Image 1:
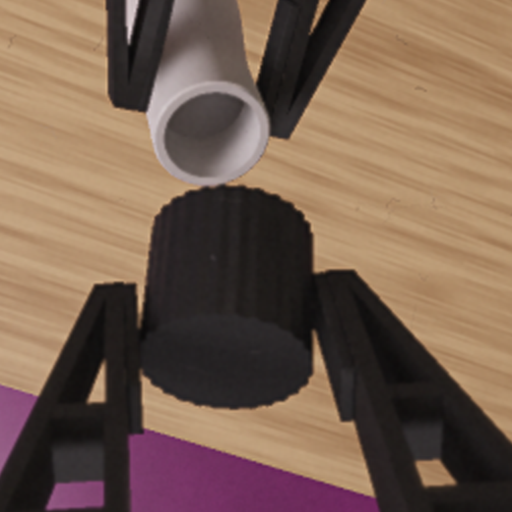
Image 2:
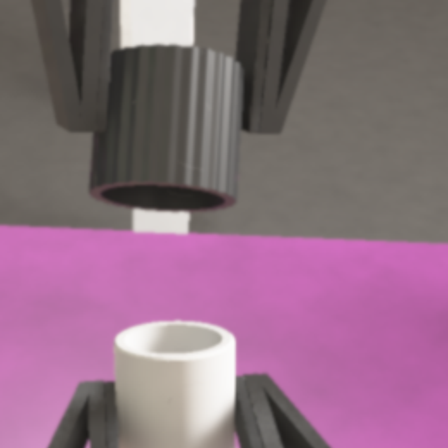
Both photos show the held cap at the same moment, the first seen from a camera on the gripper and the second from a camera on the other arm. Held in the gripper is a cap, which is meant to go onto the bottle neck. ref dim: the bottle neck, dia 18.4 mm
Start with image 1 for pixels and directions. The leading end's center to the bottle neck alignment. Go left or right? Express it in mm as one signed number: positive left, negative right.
-1.5

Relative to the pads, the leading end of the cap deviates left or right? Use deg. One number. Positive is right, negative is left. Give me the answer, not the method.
8

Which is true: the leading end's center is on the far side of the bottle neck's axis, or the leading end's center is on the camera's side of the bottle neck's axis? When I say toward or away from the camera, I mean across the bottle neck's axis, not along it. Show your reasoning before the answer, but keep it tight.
Image 1: leading end at (232, 236), bottle neck at (212, 135)
Image 2: leading end at (162, 198), bottle neck at (173, 338)
Let g be the gap along the axis, d the offset away from image 1's camera, and s the offset to the right in image 1
s ≈ -1.5 mm
In image 1 it looks 14.3 mm out along the axis: 0.51 g + 0.86 d + 0.01 s = 14.3
In image 2 it looks 21.3 mm out along the axis: 0.95 g + 0.25 d - 0.18 s = 21.3
Solving: g = 21.0 mm, d = 4.2 mm
=> far side

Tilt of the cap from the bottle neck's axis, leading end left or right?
right

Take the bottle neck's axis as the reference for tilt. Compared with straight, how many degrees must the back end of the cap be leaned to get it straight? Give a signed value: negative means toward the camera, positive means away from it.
-15°

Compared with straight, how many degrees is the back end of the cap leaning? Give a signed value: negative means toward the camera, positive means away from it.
+15°
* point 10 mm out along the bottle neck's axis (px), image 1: (222, 168)
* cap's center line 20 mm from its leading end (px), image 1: (224, 361)
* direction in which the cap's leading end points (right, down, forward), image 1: [0.09, -0.71, 0.70]
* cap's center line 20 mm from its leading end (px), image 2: (170, 72)
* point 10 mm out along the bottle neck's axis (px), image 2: (172, 275)
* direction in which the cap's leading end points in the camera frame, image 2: [-0.06, 0.99, -0.14]
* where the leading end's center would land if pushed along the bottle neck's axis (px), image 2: (166, 330)
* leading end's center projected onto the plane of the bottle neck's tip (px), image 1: (209, 161)

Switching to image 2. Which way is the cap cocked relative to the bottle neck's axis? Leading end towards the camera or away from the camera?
towards

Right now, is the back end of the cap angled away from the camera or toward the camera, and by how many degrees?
Away from the camera, 21 degrees

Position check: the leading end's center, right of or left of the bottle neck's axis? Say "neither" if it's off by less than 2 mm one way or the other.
neither

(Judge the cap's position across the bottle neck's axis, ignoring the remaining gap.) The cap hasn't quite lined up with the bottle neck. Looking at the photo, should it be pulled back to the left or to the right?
It should be pulled back to the right.

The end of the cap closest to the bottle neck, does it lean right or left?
It leans left.
